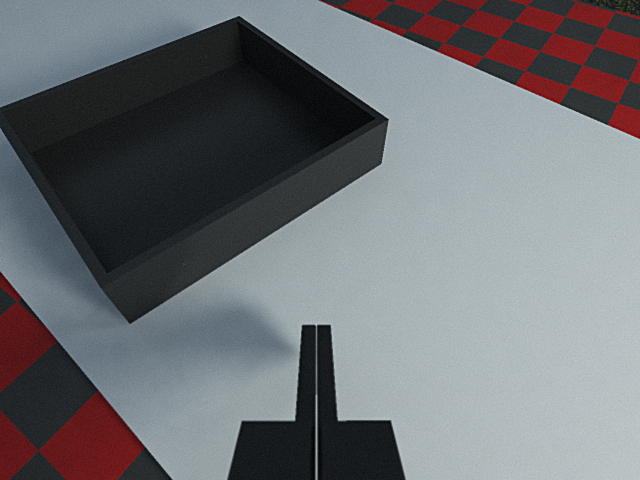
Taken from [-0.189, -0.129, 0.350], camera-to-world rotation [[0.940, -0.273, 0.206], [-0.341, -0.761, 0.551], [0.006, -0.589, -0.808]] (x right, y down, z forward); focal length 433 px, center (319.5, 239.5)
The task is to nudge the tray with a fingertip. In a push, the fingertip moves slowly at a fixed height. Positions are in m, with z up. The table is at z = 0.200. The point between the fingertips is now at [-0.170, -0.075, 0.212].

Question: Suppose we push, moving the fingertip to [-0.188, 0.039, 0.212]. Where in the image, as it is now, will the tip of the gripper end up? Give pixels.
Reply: [199, 140]

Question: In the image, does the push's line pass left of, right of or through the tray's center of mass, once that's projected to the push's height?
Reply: Through it

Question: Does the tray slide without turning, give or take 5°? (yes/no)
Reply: yes
